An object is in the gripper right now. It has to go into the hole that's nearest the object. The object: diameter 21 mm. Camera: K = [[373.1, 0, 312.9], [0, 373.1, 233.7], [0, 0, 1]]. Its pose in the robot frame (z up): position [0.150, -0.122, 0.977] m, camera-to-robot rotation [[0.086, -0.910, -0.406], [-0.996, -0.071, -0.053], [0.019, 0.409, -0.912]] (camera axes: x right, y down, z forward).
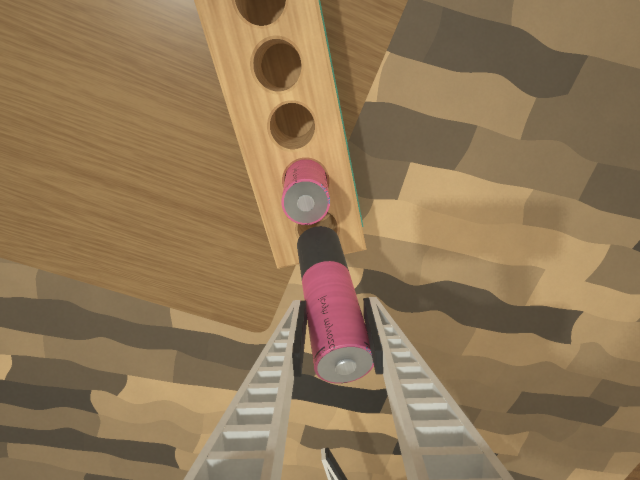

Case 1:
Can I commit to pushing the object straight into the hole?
No. Swing the object's back end 5° to the left and 11° nearer to the camera, pivoting on its leading end. Move the object 1.1 mm further from the camera. Then push it straight in.
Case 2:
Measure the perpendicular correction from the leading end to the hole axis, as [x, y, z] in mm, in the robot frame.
[-1.0, -0.4, 0.0]
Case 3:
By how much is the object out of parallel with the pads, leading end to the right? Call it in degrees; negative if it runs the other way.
-8
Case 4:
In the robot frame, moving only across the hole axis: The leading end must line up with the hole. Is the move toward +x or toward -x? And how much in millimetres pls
1.0 mm -x
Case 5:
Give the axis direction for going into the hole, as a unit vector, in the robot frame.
[0.00, 0.00, -1.00]
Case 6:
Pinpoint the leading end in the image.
[318, 243]
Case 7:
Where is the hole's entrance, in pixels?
[317, 229]
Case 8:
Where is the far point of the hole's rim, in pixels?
[318, 247]
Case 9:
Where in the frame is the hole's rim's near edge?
[316, 210]
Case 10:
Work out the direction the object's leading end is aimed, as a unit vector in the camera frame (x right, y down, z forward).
[-0.12, -0.56, 0.82]
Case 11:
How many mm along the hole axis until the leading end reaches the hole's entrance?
20.1 mm
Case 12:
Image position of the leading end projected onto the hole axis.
[318, 245]
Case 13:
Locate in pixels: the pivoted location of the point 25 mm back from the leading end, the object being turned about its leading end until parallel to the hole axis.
[320, 268]
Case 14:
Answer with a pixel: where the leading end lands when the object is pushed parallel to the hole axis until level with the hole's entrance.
[317, 227]
